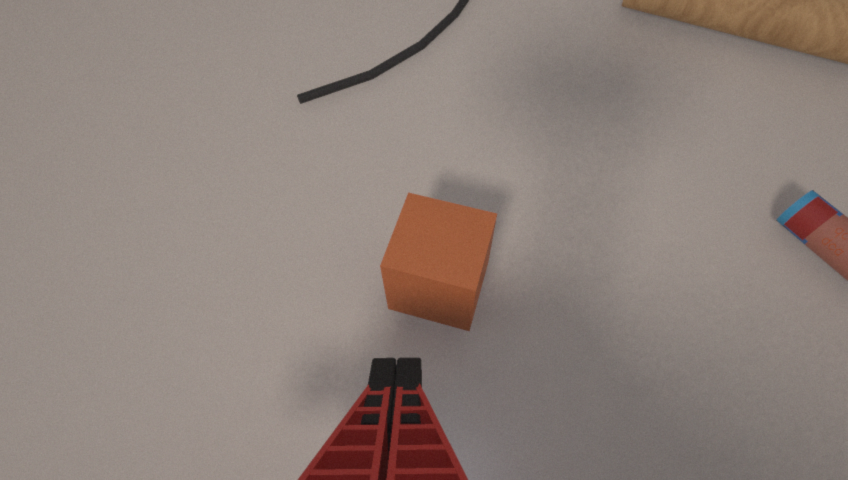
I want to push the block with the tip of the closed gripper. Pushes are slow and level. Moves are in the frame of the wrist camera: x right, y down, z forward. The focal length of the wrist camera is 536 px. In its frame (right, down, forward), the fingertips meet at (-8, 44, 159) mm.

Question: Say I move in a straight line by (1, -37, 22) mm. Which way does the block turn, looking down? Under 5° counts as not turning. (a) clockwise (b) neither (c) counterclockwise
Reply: a

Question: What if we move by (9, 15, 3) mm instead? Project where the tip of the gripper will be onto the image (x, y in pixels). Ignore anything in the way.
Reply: (427, 435)

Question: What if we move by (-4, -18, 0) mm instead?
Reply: (384, 327)

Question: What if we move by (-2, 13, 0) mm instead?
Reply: (391, 431)

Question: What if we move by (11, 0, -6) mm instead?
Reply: (435, 393)
